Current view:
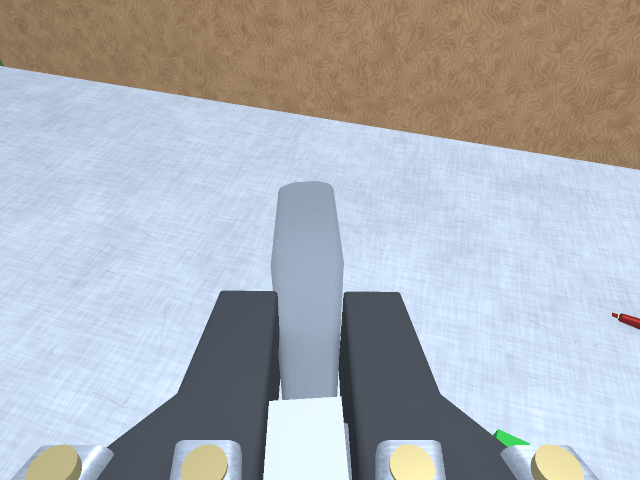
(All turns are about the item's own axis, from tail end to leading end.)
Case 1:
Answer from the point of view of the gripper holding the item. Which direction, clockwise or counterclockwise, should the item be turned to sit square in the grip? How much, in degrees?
4.0 degrees clockwise
